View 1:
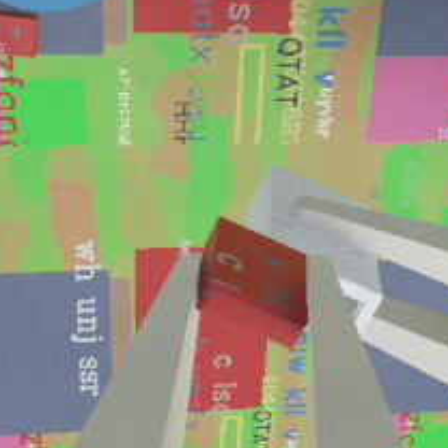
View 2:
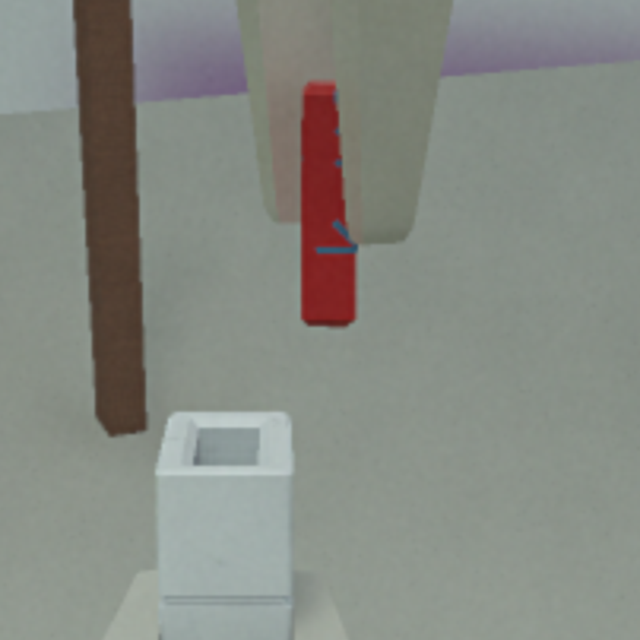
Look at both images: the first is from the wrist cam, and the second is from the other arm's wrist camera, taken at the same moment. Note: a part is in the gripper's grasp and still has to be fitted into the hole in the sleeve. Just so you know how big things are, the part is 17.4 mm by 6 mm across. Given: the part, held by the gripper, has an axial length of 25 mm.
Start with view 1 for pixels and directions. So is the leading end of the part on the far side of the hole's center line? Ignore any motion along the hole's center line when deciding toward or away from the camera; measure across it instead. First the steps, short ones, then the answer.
View 1: leading end at [256, 246], hole at [311, 300]
View 2: leading end at [326, 314], hole at [227, 439]
Let g be the gap along the axis, d the offset away from view 1's camera, and s the offset to the right in view 1
s ≈ -10.4 mm
In view 1 it looks -10.1 mm out along the axis: 0.5 g + 0.87 d + 0.04 s = -10.1
In view 2 it looks 14.2 mm out along the axis: 0.97 g - 0.1 d - 0.23 s = 14.2
Solving: g = 10.4 mm, d = -17.1 mm
=> no
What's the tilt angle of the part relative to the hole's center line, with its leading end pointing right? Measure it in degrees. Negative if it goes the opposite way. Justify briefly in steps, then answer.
Leading end at [256, 246]
20 mm back along its center line: [252, 301]
If it were straight, that would be at [252, 301]
The difference has a component of 0.0 px left
At about 6.12 px/mm, that's 0.0 / 6.12 = 0.0 mm
Its rear end leans asin(0.0 / 20) = 0° that way
=> 0
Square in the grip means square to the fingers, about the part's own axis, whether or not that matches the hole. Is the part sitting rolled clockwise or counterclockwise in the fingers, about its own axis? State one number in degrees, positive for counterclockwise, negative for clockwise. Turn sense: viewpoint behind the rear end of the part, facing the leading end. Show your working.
Across its leading end, its midline runs from [217, 229] to [294, 263]
Square in the fingers, that would run from [213, 245] to [299, 247]
So it's rolled about 25° clockwise
=> -25
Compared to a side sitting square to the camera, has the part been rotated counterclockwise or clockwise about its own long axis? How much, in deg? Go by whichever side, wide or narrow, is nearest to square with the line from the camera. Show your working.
Across its leading end, its midline runs from [217, 229] to [294, 263]
Square to the camera, that would run from [213, 243] to [299, 249]
So it's rolled about 22° clockwise
=> clockwise, 22°
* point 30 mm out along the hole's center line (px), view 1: [314, 387]
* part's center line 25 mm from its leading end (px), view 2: [329, 84]
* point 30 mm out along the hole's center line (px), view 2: [224, 147]
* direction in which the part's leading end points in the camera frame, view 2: [0.00, 0.93, 0.37]
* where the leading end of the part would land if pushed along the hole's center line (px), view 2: [325, 403]
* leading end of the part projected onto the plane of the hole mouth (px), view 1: [257, 221]
